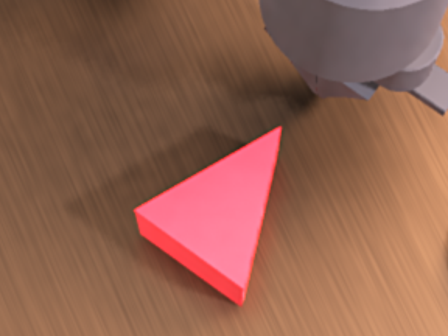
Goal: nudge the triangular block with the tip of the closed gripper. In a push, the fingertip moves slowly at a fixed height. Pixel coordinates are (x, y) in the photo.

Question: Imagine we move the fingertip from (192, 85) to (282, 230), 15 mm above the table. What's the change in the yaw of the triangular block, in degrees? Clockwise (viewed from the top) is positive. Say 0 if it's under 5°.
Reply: 65
